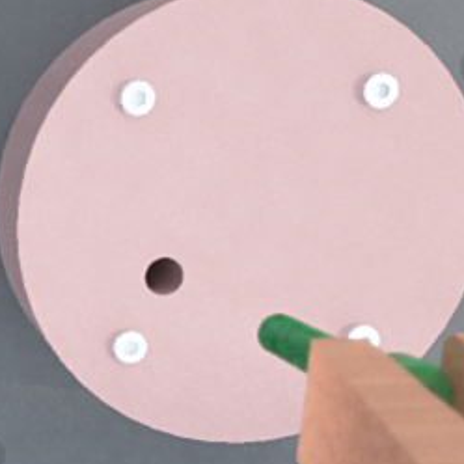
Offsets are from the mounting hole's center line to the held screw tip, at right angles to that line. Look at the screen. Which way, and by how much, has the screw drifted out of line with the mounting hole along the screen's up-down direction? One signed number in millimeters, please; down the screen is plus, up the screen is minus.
-3.6 mm
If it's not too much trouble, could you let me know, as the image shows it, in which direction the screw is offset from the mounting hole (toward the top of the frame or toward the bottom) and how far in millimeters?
Toward the top of the frame, 3.6 mm
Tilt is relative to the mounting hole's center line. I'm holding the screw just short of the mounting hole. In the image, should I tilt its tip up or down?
Up
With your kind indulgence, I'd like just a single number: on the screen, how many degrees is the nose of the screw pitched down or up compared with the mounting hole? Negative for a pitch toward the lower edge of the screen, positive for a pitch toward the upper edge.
-3.4°
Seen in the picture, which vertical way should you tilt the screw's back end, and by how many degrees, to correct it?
Down, 3.4°
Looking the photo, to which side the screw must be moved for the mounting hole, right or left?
Right
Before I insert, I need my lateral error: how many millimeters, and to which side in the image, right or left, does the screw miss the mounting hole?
2.6 mm, left
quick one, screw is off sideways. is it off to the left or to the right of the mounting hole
to the left
